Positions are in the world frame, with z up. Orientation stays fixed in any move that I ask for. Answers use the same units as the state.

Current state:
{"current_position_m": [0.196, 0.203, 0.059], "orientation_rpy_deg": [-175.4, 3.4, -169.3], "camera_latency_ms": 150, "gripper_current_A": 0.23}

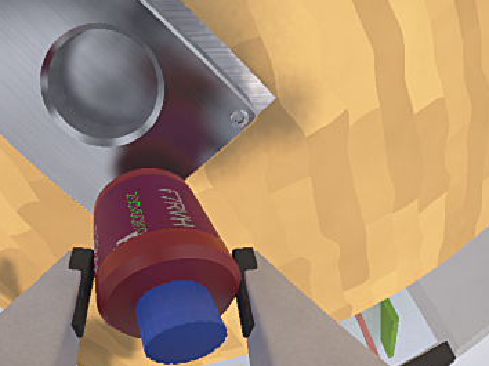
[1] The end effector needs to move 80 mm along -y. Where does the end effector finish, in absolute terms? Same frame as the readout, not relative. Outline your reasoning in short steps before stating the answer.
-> Now at [0.196, 0.203, 0.059]
Move by [0.000, -0.080, 0.000]
x: 0.196 + 0.000 = 0.196
y: 0.203 - 0.080 = 0.123
z: 0.059 + 0.000 = 0.059
Final answer: [0.196, 0.123, 0.059]
